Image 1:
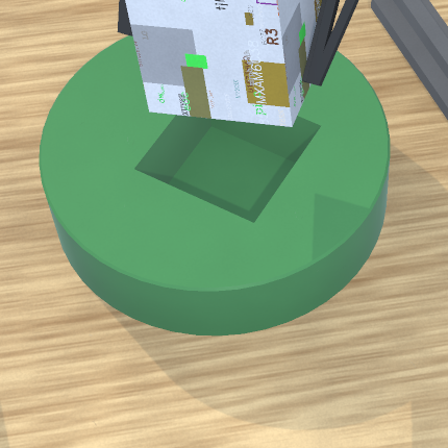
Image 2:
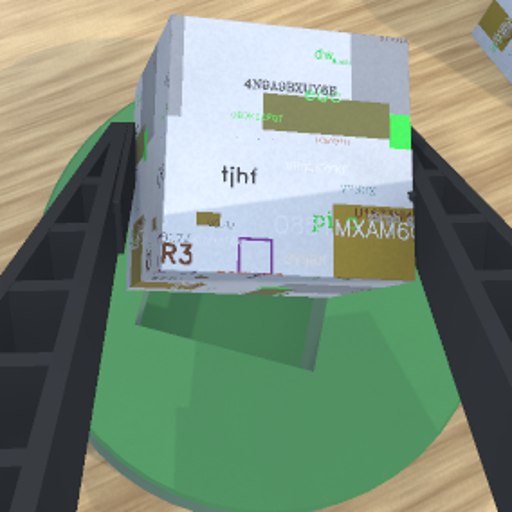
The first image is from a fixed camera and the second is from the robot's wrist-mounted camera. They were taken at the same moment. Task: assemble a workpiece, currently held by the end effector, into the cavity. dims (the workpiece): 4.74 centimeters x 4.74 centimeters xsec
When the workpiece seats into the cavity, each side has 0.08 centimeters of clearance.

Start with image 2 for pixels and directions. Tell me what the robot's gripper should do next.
Tilt the workpiece's rear end 11° to the left and 9° further from the camera, pivoting on its bottom. Twist it 14° clockwise, as seen from its rear end. Shift the workpiece 9 mm to the right. Then slide it straight in.
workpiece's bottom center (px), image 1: (242, 75)
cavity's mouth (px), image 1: (228, 147)
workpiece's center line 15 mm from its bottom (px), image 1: (236, 36)
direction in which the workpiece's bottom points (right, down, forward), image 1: [0.06, 0.70, 0.71]
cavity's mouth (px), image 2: (244, 261)
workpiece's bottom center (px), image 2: (231, 191)
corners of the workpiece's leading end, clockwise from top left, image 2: (135, 86), (326, 103), (328, 297), (125, 289)
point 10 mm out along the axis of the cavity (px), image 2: (249, 250)
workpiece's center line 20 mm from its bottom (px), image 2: (253, 175)
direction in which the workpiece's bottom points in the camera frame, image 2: [-0.23, 0.26, 0.94]
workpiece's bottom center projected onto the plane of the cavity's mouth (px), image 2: (214, 249)
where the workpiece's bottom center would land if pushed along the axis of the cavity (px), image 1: (248, 158)
